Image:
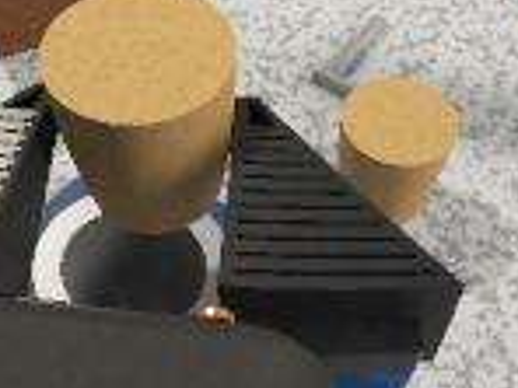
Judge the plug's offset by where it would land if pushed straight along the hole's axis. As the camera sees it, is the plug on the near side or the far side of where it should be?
the far side
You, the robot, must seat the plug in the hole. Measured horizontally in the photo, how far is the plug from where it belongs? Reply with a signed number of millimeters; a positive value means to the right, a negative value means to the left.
+7 mm
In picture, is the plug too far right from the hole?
Yes
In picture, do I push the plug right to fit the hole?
No
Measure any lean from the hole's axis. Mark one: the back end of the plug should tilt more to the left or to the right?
right
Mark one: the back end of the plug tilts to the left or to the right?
left
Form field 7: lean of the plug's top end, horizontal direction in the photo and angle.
Left, 3°
